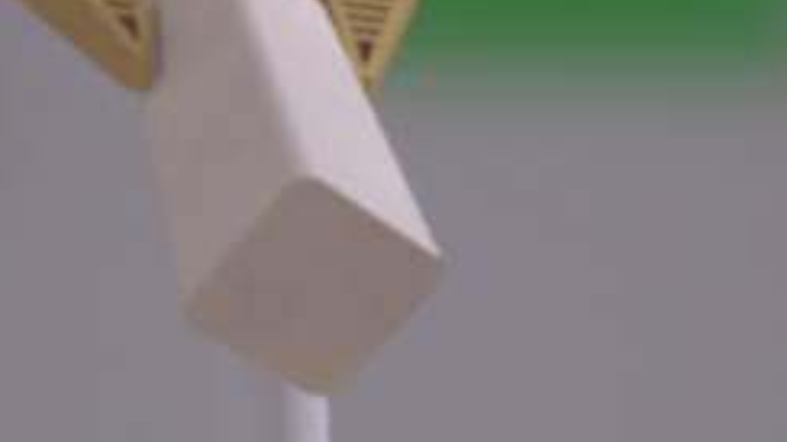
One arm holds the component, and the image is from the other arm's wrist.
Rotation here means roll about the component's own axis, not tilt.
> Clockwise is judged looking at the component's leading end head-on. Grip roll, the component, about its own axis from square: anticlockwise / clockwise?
Clockwise
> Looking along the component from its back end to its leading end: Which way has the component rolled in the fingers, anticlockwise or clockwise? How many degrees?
Anticlockwise, 28°
